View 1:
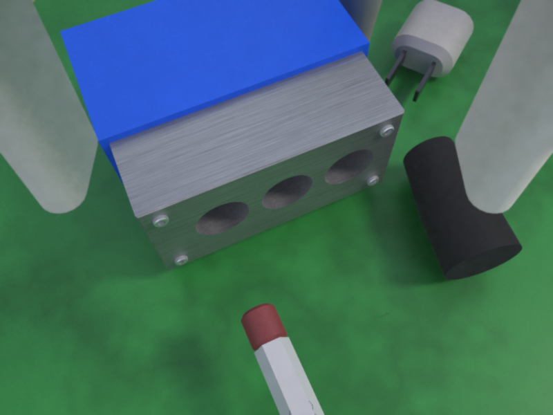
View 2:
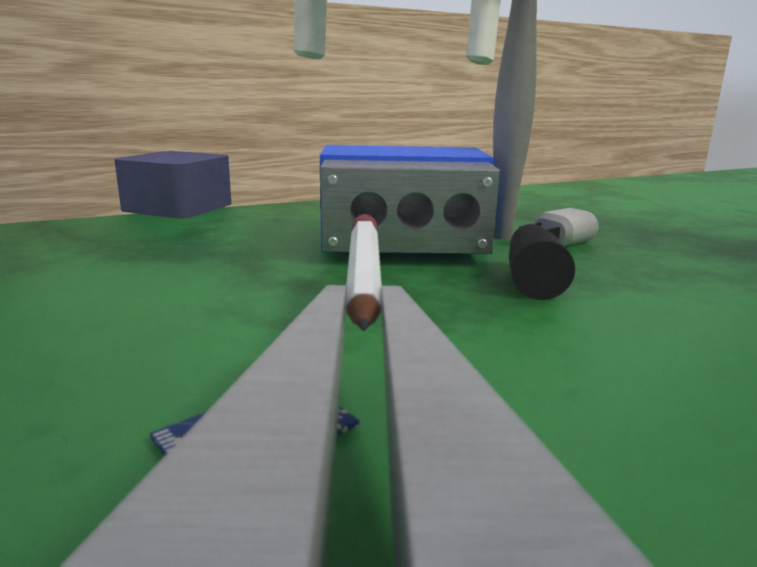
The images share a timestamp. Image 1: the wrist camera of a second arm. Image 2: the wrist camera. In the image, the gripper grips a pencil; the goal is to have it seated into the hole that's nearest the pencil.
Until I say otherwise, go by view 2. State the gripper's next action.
It's lined up and straight, so push it straight in.
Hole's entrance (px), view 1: (222, 218)
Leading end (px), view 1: (256, 310)
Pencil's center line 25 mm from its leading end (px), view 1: (294, 397)
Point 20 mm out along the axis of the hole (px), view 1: (248, 275)
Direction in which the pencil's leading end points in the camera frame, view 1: [-0.41, -0.80, 0.43]
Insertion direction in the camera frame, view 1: [-0.41, -0.80, 0.43]
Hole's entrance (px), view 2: (368, 210)
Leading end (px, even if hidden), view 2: (364, 225)
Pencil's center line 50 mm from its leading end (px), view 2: (364, 262)
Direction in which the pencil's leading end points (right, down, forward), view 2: [-0.02, -0.33, 0.94]
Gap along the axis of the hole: 3.05 cm
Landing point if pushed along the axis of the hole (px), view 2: (364, 210)
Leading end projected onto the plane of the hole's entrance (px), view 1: (217, 221)
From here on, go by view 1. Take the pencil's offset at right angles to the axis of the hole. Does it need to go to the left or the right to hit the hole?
right
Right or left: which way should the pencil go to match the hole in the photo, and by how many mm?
Right, 1.9 mm
